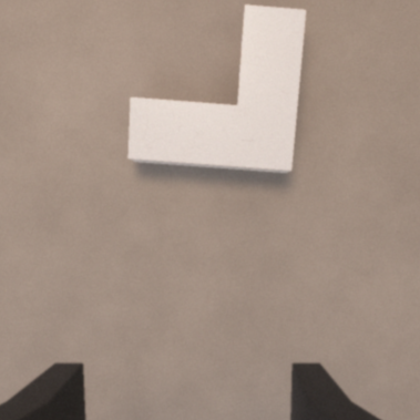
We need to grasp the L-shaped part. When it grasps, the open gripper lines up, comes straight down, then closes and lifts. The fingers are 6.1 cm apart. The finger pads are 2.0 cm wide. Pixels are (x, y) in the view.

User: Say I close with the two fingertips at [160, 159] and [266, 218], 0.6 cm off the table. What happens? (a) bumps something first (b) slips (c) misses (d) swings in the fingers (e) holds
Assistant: a
